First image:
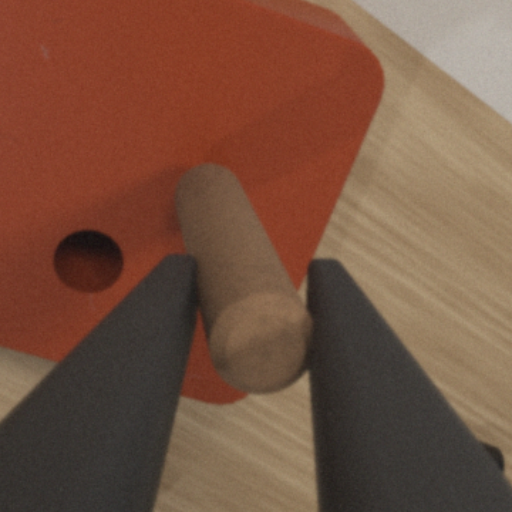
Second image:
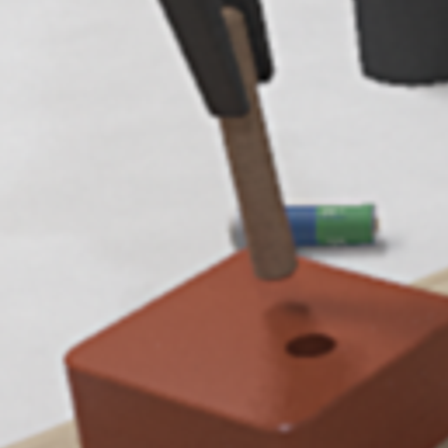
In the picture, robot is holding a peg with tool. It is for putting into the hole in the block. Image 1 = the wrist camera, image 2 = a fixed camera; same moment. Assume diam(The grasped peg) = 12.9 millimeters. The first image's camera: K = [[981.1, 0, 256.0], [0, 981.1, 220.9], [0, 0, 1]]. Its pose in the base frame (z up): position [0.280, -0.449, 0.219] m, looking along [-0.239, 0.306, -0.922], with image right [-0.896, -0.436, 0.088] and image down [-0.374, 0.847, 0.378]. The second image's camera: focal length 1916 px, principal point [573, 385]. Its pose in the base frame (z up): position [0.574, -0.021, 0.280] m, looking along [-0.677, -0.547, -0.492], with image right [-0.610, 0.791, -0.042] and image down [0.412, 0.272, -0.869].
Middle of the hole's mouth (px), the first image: [88, 261]
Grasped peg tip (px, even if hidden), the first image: [207, 194]
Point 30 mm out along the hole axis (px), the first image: [76, 333]
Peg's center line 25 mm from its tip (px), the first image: [221, 230]
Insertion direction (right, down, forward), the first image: [-0.09, -0.38, 0.92]
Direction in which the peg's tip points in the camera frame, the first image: [-0.14, -0.26, 0.95]
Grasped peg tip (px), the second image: [277, 275]
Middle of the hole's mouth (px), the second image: [310, 345]
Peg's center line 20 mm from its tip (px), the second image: [262, 209]
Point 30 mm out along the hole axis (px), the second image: [298, 245]
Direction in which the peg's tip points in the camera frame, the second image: [0.15, 0.89, 0.42]
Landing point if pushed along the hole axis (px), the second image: [281, 302]
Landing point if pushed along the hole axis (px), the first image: [205, 179]

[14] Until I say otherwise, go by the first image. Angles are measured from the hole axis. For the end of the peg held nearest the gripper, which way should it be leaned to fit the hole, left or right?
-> left

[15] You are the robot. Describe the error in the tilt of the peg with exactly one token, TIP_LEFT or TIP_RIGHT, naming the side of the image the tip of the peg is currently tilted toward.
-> TIP_LEFT

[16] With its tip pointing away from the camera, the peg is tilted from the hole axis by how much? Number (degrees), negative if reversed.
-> 7.0

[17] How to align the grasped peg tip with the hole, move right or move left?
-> Left

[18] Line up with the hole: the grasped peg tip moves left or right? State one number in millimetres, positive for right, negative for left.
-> -22.7

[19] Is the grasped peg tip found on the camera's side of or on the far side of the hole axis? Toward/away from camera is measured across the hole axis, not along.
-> Camera's side

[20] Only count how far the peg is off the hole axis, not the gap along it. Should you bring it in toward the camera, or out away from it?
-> Out away from it
